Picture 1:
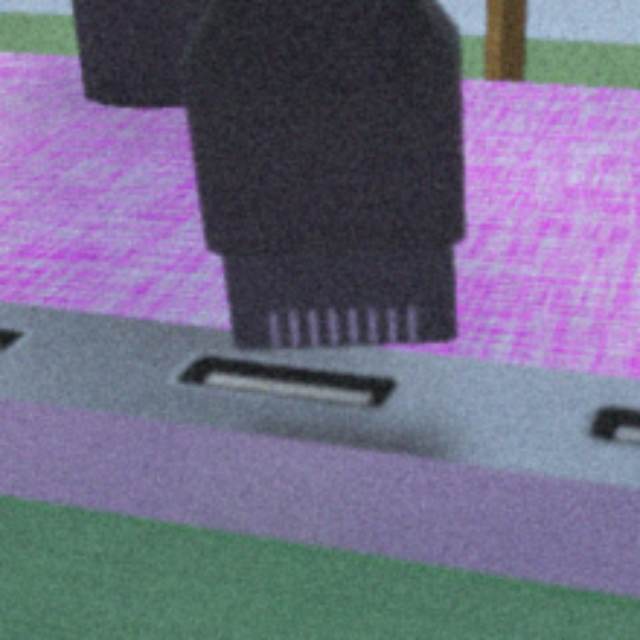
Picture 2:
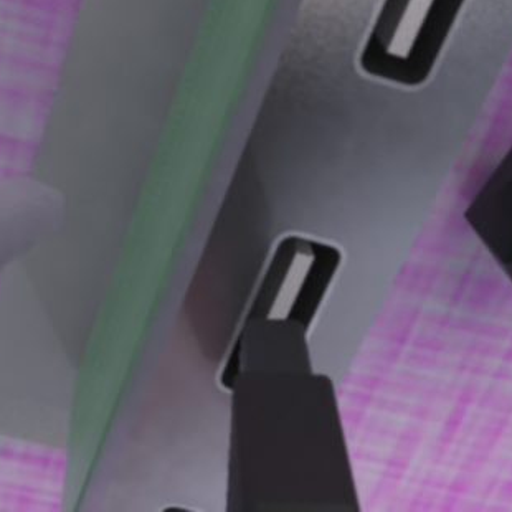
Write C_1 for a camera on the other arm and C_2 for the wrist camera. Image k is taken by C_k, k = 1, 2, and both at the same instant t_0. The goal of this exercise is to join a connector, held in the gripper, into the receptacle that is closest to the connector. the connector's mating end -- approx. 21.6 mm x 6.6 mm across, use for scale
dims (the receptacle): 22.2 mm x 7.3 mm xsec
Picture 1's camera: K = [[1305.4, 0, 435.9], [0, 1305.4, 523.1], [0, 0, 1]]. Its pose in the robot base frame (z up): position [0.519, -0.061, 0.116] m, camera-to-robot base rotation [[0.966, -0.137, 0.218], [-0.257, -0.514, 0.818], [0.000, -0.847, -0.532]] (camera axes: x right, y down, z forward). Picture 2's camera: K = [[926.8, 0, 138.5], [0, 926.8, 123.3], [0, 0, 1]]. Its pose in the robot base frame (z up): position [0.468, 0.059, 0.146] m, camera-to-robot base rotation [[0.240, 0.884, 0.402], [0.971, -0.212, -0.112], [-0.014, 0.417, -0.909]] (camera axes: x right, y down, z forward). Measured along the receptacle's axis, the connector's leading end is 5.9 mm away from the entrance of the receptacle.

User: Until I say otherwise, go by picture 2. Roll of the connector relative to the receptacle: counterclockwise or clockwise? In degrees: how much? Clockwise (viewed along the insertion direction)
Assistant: 17° counterclockwise
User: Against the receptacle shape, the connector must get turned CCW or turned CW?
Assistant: CW
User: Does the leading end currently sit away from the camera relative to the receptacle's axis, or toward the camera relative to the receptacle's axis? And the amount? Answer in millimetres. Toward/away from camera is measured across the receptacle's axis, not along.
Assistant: 5.9 mm away
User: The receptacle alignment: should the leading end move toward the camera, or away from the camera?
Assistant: Toward
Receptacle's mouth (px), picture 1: (286, 381)
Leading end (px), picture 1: (346, 332)
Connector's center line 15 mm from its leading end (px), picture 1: (334, 182)
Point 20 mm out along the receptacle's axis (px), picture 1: (273, 185)
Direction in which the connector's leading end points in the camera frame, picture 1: [0.04, 0.82, 0.56]
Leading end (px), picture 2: (267, 399)
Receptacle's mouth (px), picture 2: (278, 320)
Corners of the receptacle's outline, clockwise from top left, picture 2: (283, 232), (345, 249), (273, 400), (216, 385)
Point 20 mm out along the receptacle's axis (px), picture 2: (304, 448)
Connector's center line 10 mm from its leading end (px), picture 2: (275, 463)
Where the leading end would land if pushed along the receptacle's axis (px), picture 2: (262, 364)
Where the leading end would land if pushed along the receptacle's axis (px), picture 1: (348, 387)
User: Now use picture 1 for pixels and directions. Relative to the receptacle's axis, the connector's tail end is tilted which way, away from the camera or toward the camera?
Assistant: Toward
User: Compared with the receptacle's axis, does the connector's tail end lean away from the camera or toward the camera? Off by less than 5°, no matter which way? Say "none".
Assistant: none
